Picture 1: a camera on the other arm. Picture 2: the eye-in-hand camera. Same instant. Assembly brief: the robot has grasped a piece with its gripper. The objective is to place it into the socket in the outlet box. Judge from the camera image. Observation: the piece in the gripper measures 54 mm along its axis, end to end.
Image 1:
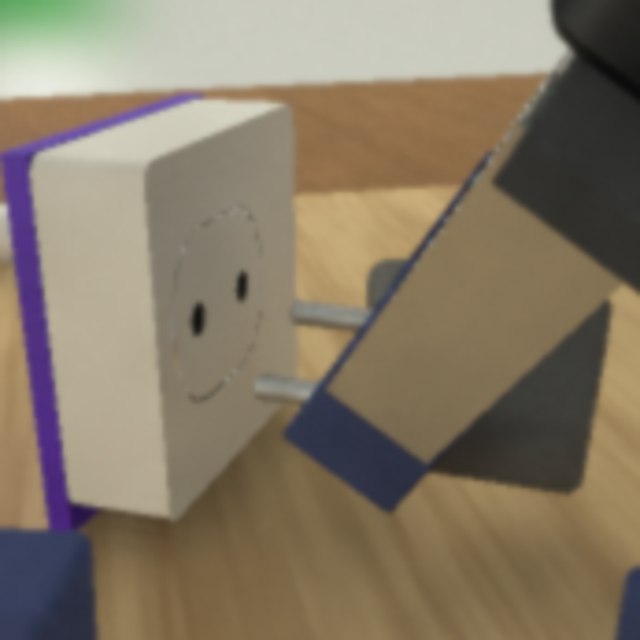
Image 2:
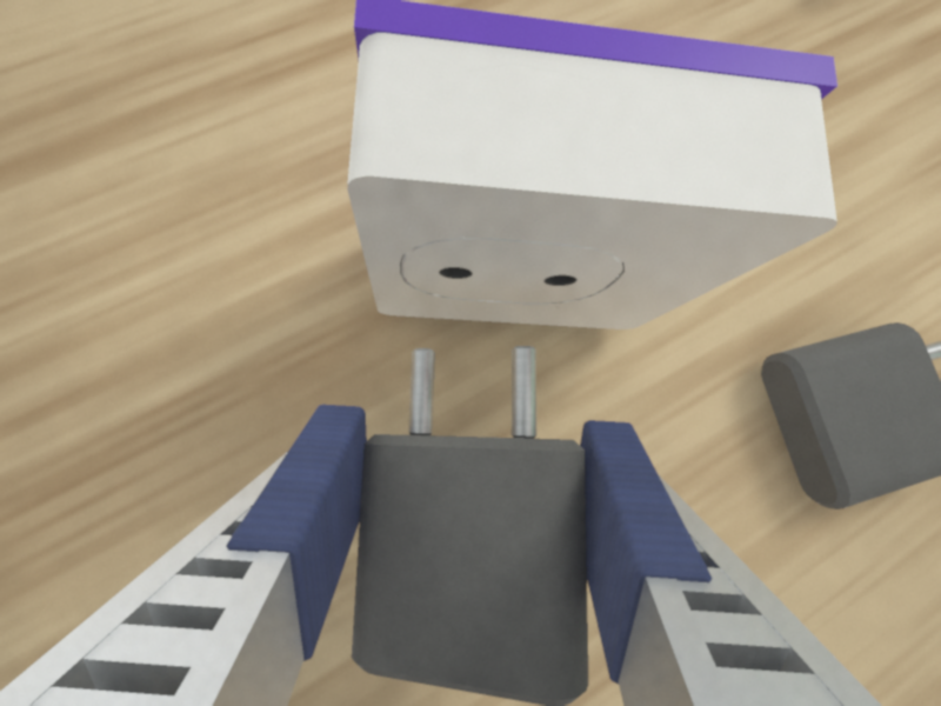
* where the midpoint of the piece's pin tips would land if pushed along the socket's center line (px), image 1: [210, 340]
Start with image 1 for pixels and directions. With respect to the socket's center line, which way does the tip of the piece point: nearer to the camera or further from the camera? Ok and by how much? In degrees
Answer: 1 degree nearer
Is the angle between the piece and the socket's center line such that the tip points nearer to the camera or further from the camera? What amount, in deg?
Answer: 1 degree nearer
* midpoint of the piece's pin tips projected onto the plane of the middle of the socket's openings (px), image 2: [474, 284]
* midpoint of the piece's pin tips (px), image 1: [276, 348]
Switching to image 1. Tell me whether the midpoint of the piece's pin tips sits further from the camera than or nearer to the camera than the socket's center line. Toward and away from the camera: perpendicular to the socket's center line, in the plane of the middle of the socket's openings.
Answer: nearer
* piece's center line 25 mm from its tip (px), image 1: [419, 366]
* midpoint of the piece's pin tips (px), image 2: [472, 348]
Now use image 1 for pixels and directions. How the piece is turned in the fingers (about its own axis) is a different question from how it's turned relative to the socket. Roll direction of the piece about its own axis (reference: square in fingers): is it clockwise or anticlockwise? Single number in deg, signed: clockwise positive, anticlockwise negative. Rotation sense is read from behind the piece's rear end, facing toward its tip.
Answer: -15
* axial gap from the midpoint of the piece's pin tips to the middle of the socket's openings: 12 mm
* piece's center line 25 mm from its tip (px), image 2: [469, 490]
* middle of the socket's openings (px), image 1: [221, 302]
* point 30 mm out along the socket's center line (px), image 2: [505, 448]
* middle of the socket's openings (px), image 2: [508, 276]
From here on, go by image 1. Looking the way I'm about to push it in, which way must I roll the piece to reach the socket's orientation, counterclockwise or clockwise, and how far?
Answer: Clockwise, 22°.
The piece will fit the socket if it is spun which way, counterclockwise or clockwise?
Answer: clockwise
